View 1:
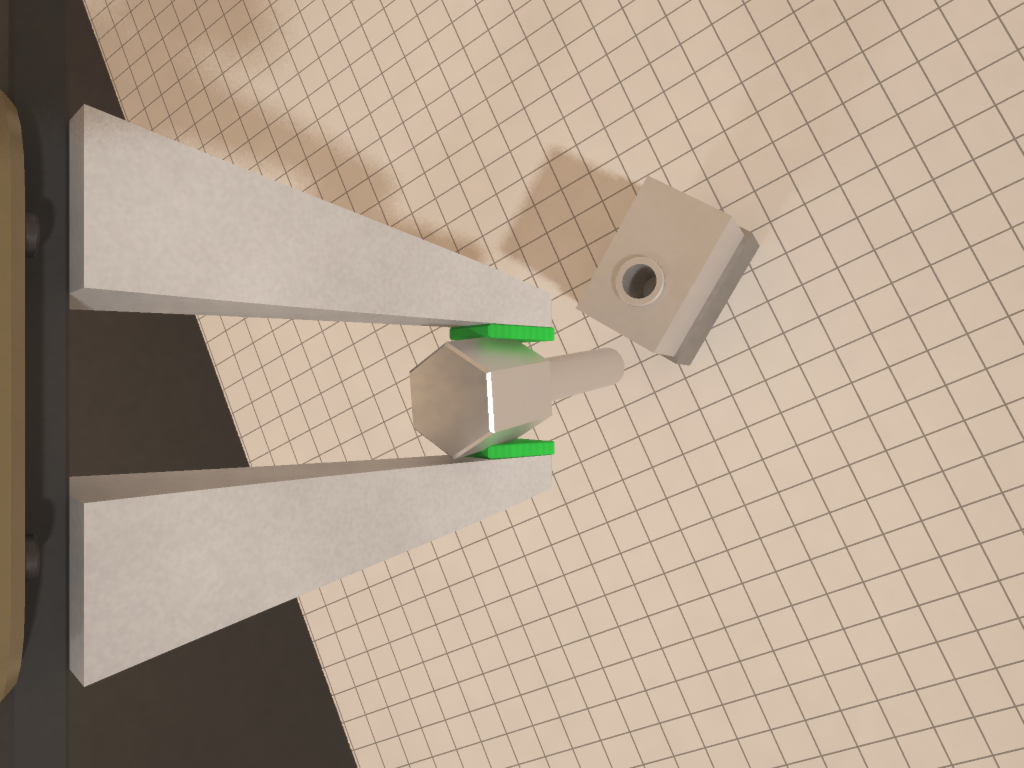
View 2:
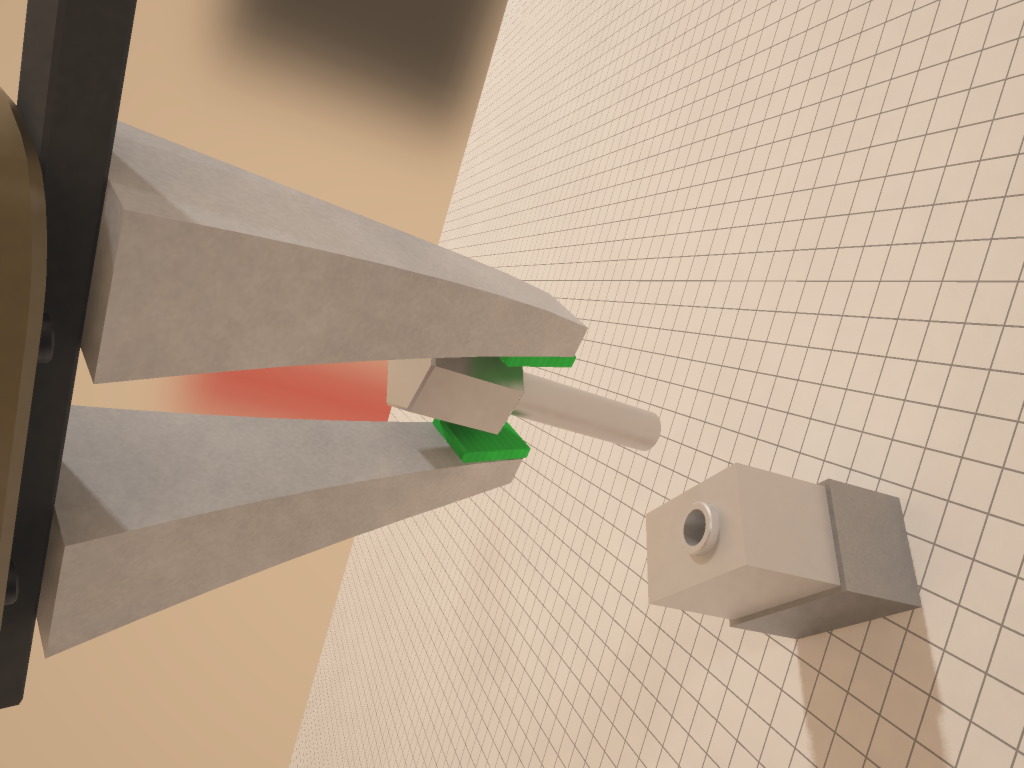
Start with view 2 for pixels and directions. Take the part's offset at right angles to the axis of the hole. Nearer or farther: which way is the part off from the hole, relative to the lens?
Nearer
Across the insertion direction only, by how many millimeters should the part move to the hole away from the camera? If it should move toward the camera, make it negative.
+12.4 mm
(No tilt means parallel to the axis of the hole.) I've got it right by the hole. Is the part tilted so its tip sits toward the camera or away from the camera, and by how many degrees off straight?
Tip away from the camera, 13°
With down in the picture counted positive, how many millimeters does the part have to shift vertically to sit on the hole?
18.3 mm
